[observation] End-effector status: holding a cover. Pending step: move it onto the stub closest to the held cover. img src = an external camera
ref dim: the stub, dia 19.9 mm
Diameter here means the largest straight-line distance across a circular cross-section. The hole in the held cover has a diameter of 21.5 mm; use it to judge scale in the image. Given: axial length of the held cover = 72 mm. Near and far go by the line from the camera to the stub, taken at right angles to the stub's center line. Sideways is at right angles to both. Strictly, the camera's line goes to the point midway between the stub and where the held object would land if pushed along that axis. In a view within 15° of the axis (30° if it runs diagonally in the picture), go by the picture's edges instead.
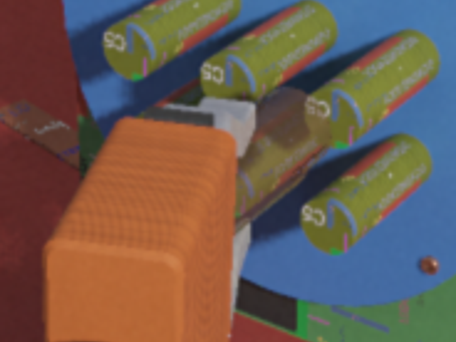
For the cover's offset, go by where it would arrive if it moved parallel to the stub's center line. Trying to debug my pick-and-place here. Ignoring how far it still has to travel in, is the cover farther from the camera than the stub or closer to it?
Closer
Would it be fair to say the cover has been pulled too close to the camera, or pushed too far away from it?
pulled
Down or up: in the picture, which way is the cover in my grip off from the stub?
up
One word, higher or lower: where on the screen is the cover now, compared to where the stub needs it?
higher
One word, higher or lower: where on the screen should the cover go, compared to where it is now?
lower
